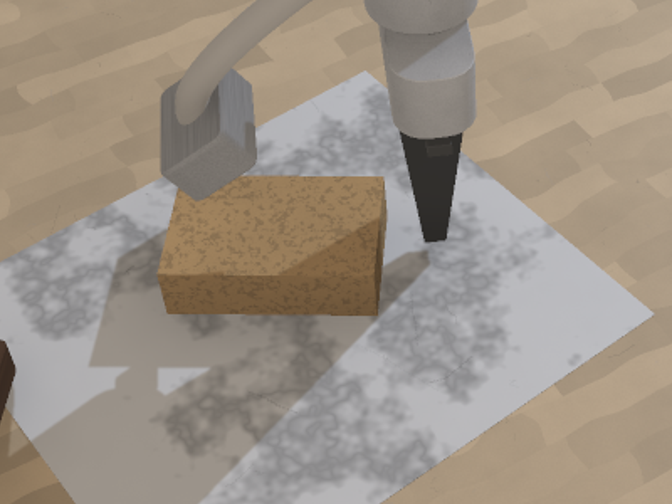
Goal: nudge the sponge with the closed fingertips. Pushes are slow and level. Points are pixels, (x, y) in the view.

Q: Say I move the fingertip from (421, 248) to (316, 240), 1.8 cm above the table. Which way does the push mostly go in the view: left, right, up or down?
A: left

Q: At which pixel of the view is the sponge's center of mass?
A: (277, 244)

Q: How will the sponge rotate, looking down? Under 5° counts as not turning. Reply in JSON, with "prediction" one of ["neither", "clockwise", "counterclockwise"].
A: {"prediction": "neither"}
